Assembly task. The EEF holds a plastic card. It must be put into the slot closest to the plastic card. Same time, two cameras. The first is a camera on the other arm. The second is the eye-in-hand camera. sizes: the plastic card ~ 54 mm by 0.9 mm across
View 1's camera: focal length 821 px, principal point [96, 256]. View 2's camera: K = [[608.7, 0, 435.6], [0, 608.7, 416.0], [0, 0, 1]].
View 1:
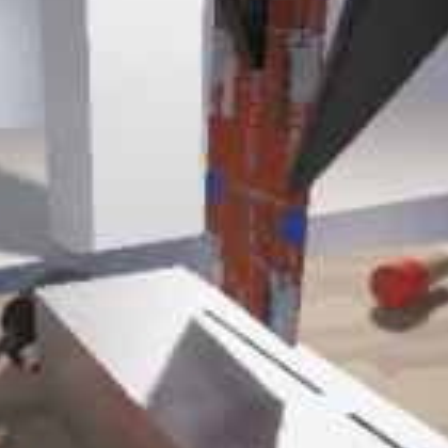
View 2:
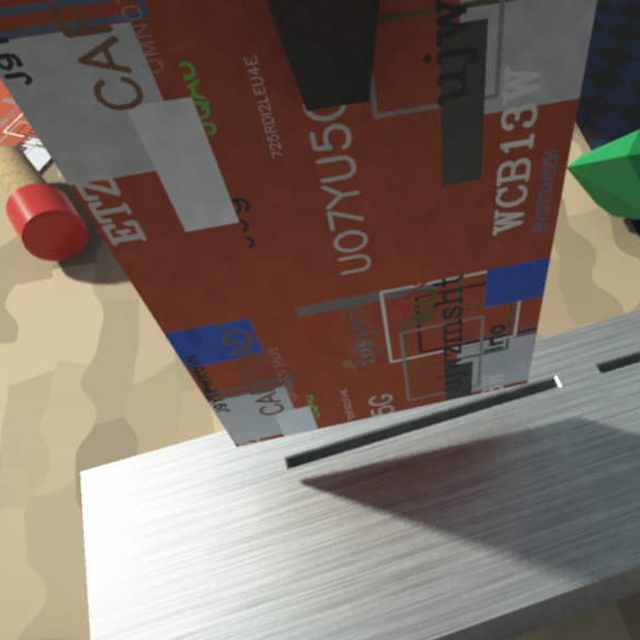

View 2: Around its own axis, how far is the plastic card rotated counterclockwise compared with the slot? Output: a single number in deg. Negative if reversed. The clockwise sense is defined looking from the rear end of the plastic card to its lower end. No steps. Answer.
-5
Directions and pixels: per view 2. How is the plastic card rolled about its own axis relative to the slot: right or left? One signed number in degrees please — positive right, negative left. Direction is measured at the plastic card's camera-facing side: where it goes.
-5
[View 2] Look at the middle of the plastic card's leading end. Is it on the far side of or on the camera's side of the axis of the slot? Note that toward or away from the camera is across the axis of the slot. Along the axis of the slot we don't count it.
camera's side
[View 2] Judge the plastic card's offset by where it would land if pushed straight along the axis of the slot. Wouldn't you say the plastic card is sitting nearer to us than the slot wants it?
Yes
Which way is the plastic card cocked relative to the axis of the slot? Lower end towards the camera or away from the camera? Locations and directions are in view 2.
towards
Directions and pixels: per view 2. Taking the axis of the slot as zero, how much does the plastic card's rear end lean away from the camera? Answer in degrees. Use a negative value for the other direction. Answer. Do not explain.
2
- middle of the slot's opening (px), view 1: [256, 347]
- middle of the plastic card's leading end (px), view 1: [242, 310]
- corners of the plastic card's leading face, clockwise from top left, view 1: [201, 279], [204, 279], [293, 348], [289, 348]
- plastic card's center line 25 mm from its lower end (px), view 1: [249, 215]
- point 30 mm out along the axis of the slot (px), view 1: [260, 232]
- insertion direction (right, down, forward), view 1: [0.03, 0.95, 0.30]
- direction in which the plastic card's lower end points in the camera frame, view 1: [-0.01, 0.96, 0.29]
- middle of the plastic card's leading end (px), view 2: [385, 412]
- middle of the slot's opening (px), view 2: [426, 420]
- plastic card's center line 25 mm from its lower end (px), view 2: [368, 324]
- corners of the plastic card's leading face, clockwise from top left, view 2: [244, 441], [518, 381], [520, 385], [244, 445]
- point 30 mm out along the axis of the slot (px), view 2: [422, 326]
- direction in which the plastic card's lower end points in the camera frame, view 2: [0.03, 0.52, 0.85]
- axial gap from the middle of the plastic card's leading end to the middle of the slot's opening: 7.2 mm
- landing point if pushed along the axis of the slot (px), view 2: [388, 431]
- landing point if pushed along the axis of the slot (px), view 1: [241, 336]
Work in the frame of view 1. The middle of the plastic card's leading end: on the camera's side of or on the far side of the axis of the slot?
far side
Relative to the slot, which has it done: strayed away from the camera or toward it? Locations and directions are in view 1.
away
